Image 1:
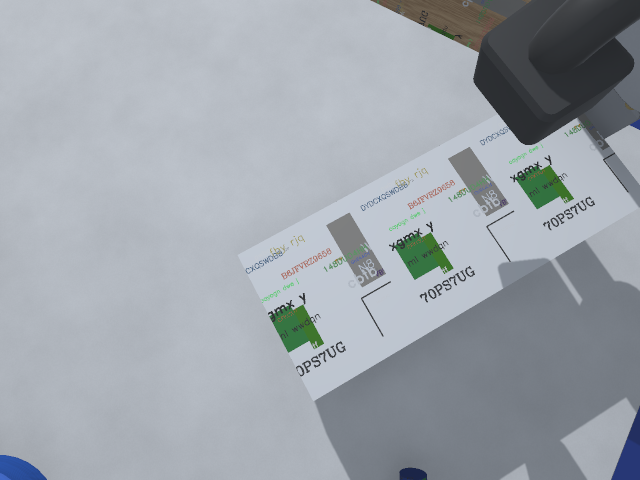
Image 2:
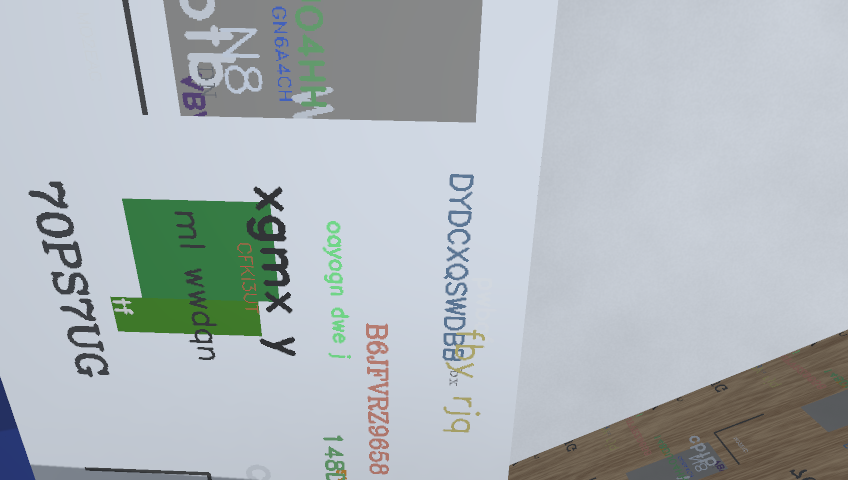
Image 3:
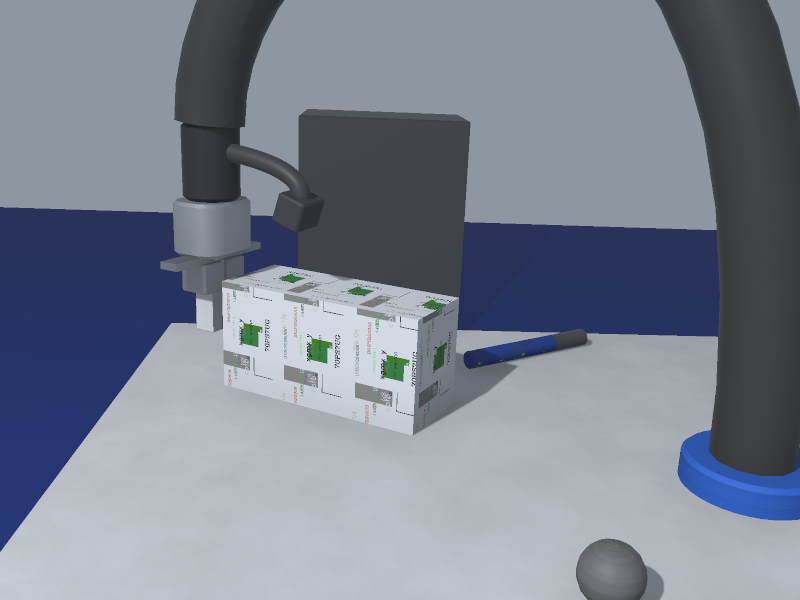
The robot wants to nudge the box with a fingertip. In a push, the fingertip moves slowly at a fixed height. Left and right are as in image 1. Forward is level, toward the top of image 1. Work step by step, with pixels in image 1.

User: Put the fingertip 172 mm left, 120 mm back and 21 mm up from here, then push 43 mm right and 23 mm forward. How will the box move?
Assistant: Center of mass: (420, 244)
Path: (248, 336) to (335, 289)
The line of the push goes through the center of mass.
That leaves almost no lever to turn it.
Answer: It slides along with almost no turn.
